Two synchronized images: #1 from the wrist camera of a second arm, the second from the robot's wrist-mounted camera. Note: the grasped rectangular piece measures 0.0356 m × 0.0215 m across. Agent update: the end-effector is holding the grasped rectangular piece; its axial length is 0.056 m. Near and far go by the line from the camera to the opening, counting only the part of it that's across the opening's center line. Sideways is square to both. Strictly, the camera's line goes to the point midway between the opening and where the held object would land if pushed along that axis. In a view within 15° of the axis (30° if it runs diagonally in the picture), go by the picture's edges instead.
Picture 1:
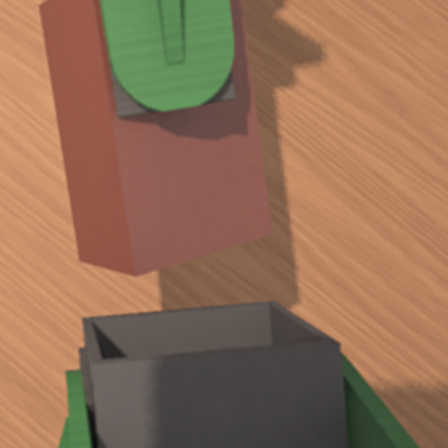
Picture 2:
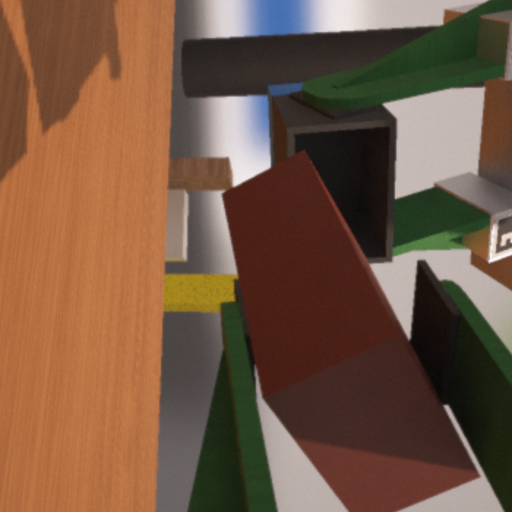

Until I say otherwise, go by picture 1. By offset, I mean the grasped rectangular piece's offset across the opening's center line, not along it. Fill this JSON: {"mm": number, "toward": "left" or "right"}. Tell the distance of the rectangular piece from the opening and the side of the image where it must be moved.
{"mm": 2.8, "toward": "right"}
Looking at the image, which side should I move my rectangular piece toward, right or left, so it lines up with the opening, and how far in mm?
Right, 2.8 mm
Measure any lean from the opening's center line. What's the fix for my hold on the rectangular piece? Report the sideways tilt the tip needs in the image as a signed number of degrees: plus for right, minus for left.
-4°
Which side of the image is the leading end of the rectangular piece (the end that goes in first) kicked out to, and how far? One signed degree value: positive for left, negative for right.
-4°
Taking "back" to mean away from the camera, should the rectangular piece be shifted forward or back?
forward
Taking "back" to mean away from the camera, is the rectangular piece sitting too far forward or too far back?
too far back
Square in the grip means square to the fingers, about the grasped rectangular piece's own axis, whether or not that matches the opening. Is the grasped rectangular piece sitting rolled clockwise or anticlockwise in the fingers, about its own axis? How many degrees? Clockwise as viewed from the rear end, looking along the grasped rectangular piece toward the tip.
26 deg anticlockwise
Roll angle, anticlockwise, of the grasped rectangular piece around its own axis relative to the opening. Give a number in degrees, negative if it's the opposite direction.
26
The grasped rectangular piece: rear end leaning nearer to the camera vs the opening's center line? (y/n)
Yes
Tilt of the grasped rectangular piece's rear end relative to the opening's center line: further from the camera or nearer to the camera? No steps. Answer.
Nearer
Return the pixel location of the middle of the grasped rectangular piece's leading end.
(174, 248)
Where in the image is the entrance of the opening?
(194, 328)
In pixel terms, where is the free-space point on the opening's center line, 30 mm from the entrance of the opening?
(182, 171)
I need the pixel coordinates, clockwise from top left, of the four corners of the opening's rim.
(90, 319), (269, 303), (324, 340), (101, 359)
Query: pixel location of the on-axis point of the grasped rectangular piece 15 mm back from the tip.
(164, 179)
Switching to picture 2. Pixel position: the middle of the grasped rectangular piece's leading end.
(296, 226)
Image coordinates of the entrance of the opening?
(341, 197)
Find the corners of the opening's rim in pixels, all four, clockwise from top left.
(294, 133), (390, 126), (386, 257), (297, 263)
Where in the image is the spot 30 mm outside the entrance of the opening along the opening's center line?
(378, 265)
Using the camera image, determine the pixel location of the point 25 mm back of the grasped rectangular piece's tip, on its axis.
(323, 299)
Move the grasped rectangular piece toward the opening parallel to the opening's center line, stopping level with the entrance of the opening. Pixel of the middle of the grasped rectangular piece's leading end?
(287, 200)
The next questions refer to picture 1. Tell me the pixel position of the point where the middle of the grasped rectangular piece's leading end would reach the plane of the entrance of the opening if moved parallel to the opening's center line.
(179, 308)
